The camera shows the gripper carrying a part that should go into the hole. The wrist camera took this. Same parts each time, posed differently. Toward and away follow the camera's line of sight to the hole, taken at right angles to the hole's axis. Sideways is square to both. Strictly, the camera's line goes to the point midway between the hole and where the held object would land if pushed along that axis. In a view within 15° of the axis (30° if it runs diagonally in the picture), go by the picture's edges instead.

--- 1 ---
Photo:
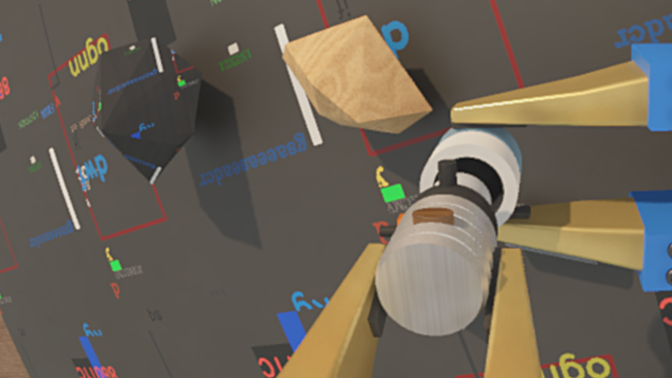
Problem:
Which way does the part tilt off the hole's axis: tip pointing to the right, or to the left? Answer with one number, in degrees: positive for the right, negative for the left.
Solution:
-0.3
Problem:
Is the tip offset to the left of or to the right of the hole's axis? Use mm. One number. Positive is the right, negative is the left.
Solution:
-0.9
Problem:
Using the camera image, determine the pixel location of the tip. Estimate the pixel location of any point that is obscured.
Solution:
(460, 201)
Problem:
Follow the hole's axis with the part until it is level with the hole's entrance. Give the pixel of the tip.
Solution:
(464, 190)
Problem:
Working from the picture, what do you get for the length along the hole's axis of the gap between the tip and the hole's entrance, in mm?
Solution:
7.2 mm

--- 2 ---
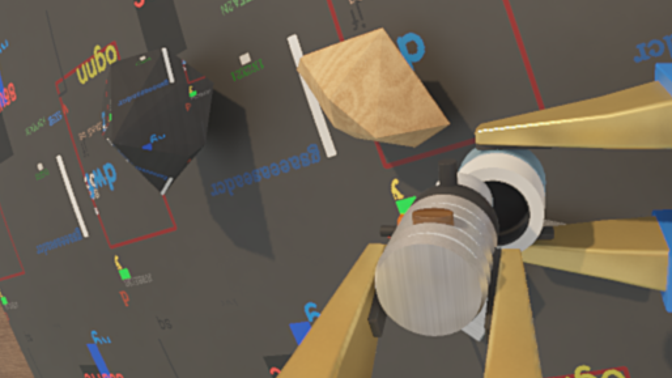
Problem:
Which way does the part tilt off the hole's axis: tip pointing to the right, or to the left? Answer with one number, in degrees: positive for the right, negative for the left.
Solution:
0.0
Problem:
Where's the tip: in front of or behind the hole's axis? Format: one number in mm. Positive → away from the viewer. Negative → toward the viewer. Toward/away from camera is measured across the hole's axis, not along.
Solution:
-3.0
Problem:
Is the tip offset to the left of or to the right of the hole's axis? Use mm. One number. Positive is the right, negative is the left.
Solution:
-8.5
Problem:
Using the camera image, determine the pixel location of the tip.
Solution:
(462, 200)
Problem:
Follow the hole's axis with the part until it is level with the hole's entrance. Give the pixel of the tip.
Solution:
(464, 193)
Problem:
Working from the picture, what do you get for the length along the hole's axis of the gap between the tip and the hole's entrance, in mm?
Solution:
4.7 mm

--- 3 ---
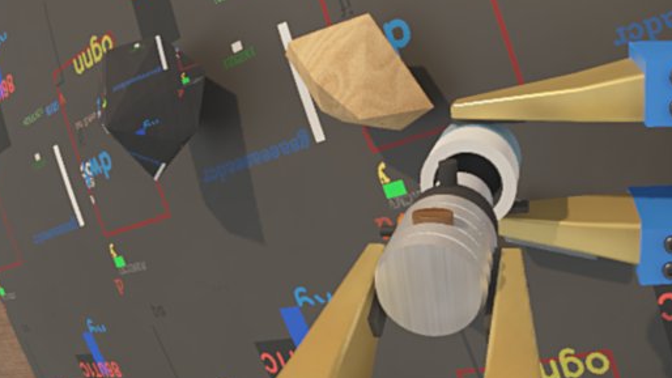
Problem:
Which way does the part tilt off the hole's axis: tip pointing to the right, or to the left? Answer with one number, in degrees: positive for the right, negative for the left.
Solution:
0.0
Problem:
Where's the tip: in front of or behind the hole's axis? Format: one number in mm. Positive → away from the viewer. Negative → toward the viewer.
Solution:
0.0
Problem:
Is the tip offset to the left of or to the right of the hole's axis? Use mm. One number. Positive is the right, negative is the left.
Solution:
0.0
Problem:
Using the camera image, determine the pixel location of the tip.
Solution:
(462, 200)
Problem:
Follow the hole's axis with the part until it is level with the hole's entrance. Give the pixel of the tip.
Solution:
(467, 185)
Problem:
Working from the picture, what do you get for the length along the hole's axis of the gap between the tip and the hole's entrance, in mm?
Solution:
10.5 mm

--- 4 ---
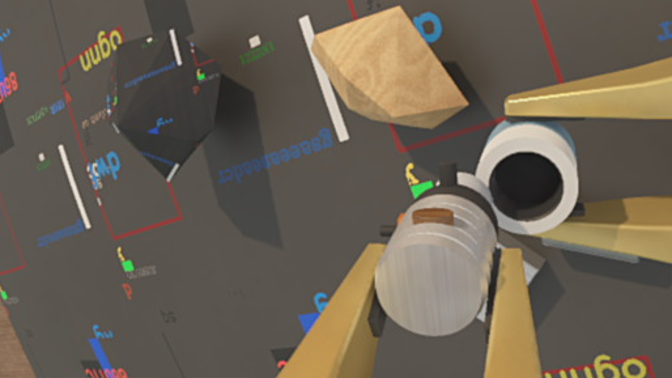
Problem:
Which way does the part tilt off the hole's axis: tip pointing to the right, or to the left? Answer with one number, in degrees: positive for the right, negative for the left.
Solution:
0.0
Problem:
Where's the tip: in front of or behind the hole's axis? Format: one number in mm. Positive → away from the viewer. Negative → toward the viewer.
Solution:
7.2
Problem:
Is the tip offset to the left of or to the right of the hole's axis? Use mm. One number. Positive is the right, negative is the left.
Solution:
-14.1
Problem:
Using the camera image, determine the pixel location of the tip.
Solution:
(462, 200)
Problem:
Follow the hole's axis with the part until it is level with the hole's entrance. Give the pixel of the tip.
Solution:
(462, 199)
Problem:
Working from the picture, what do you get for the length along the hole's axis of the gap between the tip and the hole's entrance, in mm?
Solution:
0.9 mm

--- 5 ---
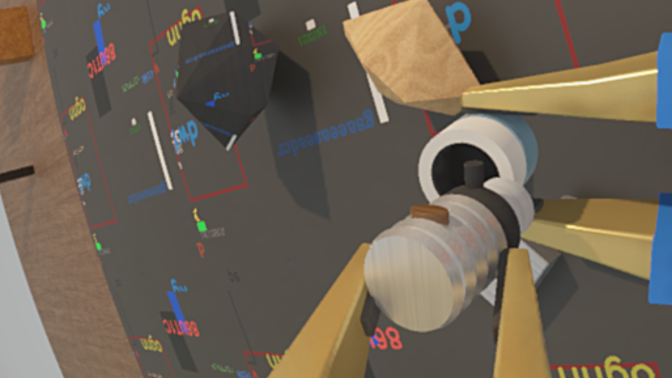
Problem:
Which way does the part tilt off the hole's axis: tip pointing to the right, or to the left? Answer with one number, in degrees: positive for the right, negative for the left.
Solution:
7.2
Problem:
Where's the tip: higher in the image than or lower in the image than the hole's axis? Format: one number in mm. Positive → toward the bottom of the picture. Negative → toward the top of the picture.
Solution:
5.2
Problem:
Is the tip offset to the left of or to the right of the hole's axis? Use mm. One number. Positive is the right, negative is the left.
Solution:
11.2
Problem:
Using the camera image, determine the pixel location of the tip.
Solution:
(506, 206)
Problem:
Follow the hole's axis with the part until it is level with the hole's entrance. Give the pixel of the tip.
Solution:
(508, 203)
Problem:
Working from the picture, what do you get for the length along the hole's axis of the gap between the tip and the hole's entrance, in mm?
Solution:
2.2 mm

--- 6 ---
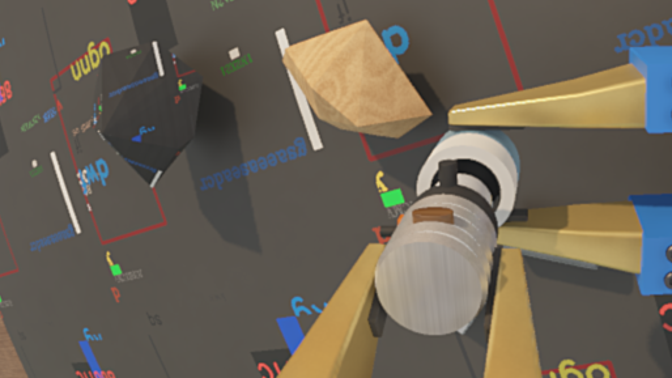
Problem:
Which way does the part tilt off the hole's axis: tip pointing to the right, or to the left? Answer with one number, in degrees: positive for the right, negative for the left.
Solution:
-0.3
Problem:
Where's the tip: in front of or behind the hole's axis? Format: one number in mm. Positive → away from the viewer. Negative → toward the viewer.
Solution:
0.1
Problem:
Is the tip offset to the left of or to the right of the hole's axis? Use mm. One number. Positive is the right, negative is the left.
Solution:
0.0
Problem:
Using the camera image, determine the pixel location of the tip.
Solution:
(461, 202)
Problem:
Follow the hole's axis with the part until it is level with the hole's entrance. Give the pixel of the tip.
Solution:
(465, 192)
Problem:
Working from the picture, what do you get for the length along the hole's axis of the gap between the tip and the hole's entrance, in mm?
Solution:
6.5 mm

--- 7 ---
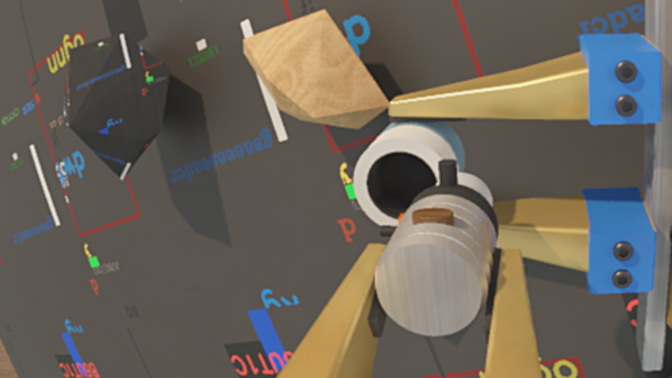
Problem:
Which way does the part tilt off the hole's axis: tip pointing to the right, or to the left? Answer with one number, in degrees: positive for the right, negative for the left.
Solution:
0.0
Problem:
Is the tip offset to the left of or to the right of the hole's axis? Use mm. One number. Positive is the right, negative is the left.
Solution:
14.6
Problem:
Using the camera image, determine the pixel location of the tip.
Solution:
(462, 200)
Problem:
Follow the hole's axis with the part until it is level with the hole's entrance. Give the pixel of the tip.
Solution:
(462, 200)
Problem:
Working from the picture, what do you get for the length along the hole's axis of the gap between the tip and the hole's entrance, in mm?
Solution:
0.2 mm

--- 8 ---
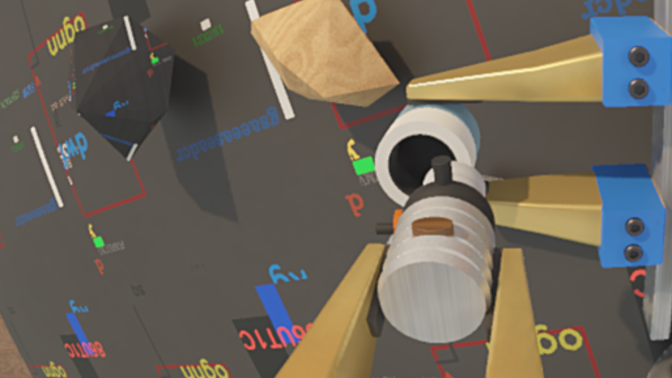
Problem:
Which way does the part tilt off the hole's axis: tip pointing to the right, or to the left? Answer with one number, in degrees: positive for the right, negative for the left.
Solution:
-3.6
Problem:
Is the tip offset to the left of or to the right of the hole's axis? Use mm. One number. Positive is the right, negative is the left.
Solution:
9.2
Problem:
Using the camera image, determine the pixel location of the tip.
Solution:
(454, 187)
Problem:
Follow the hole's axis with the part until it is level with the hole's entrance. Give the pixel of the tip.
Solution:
(459, 174)
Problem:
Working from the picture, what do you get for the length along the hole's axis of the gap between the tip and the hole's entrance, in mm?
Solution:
8.3 mm
